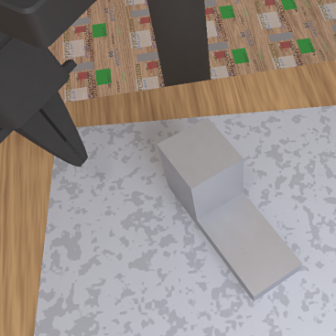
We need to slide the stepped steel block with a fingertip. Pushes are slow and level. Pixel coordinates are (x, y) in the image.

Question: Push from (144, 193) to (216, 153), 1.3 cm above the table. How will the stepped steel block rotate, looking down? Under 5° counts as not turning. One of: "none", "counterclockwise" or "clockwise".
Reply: clockwise
